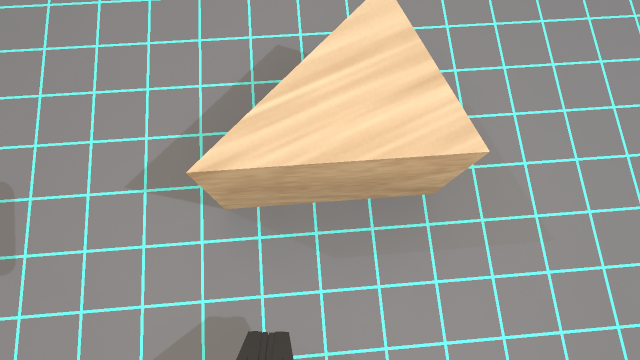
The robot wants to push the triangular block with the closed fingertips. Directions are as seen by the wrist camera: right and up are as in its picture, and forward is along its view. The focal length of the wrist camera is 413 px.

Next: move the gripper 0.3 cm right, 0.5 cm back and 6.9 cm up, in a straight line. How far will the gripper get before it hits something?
About 4.0 cm

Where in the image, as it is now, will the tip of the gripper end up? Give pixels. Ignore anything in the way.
[277, 78]

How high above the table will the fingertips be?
4.0 cm

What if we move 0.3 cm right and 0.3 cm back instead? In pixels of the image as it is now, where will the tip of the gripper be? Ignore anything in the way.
[277, 348]
